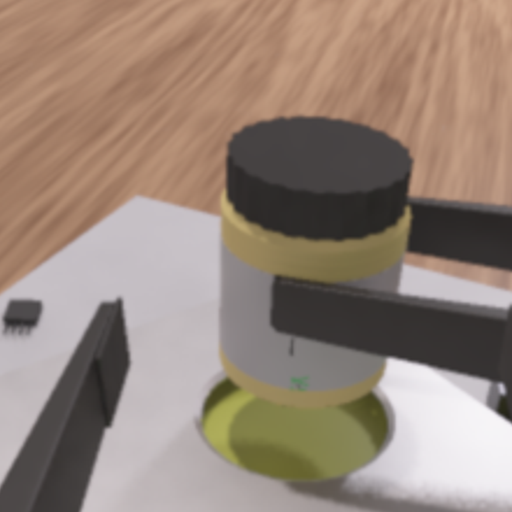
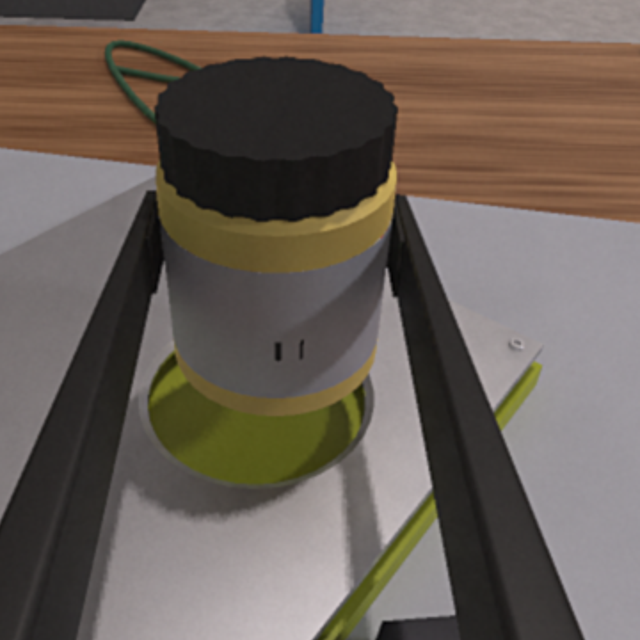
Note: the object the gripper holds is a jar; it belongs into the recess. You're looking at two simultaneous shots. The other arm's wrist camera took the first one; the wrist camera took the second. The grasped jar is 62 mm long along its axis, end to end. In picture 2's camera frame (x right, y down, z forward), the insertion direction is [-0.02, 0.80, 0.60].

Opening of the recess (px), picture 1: (295, 412)
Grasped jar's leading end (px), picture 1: (303, 359)
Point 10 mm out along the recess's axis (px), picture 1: (297, 384)
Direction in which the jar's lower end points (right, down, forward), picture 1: [-0.08, 0.78, 0.62]
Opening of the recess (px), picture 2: (257, 389)
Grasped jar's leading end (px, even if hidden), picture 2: (275, 345)
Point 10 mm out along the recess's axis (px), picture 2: (257, 360)
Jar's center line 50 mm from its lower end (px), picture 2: (276, 159)
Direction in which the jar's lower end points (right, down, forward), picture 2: [-0.01, 0.80, 0.61]
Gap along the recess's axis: 15.6 mm
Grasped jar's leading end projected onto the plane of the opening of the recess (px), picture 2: (274, 390)
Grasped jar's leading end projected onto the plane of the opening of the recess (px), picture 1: (299, 403)
